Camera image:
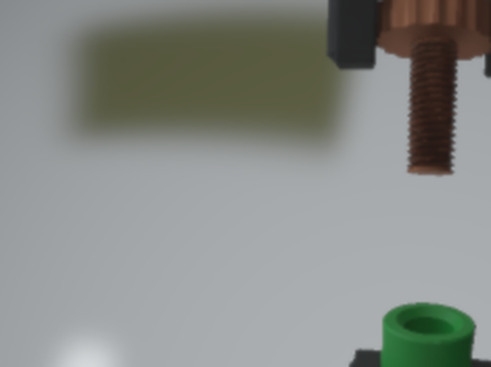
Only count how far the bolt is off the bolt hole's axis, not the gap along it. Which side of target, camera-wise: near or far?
Near.
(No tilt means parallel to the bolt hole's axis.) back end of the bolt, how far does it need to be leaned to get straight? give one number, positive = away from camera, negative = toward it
-13°
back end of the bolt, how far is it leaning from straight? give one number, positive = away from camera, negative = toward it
+13°
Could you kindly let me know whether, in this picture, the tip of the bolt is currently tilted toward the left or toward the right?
The tip is tilted toward the right.
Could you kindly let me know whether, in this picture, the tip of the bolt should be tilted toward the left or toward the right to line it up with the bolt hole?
The tip should be tilted toward the left.
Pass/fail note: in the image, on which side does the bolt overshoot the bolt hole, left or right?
Left
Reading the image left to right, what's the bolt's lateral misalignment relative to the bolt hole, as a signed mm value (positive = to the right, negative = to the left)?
-1.6 mm
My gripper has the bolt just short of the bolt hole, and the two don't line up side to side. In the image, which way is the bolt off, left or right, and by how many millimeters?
Left, 1.6 mm
